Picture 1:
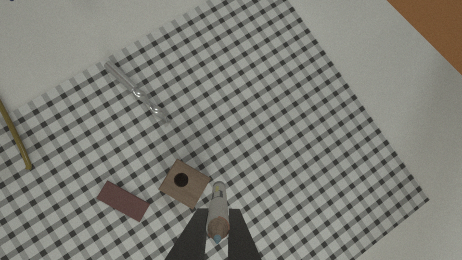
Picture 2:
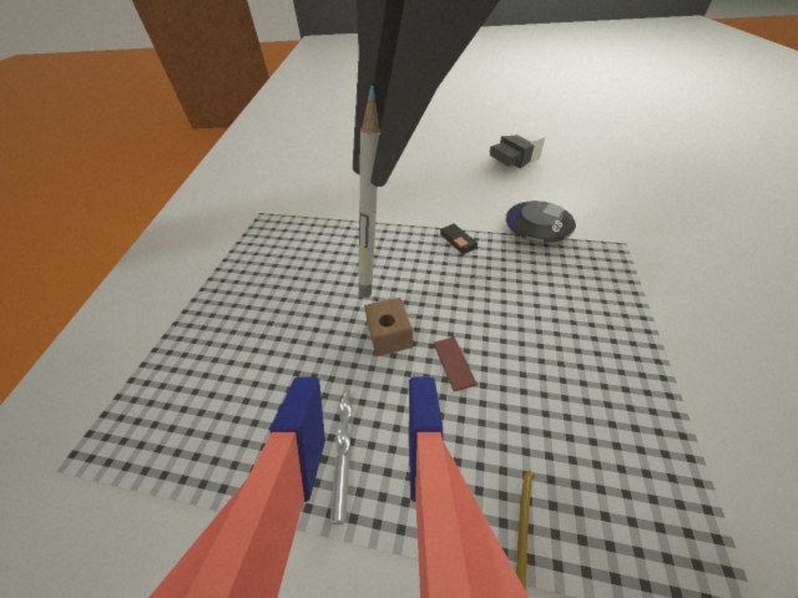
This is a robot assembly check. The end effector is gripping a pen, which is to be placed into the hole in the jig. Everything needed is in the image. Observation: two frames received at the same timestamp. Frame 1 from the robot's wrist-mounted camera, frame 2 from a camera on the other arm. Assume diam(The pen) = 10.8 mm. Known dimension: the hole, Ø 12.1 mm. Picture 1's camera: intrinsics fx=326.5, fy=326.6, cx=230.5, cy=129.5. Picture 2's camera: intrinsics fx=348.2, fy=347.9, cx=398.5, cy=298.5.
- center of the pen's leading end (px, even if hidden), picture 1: (219, 187)
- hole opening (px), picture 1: (181, 179)
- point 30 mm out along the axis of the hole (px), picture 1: (179, 180)
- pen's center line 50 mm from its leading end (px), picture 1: (218, 198)
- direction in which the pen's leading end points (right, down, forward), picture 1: [-0.03, 0.03, 1.00]
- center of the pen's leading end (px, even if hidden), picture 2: (365, 294)
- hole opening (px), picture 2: (386, 320)
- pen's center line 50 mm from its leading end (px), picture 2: (366, 243)
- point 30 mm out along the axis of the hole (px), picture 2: (383, 293)
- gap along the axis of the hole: 0.07 cm
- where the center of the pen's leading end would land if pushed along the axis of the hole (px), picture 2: (365, 294)
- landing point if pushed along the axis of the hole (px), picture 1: (219, 187)
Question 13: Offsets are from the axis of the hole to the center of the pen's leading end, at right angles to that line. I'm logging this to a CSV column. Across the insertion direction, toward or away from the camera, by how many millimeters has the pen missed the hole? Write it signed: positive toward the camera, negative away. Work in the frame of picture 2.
-29.4
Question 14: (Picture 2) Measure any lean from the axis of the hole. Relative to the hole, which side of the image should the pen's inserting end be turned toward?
Right
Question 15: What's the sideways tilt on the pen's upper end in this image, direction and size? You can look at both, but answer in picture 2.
Right, 8°
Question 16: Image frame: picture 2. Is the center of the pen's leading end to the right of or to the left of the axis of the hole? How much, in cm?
left, 1.37 cm
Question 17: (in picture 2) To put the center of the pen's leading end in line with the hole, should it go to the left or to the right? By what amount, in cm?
right, 1.37 cm
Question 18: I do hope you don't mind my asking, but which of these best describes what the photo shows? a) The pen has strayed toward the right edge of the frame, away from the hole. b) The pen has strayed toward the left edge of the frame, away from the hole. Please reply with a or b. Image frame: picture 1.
a
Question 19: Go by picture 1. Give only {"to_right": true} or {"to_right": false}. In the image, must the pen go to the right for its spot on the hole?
{"to_right": false}
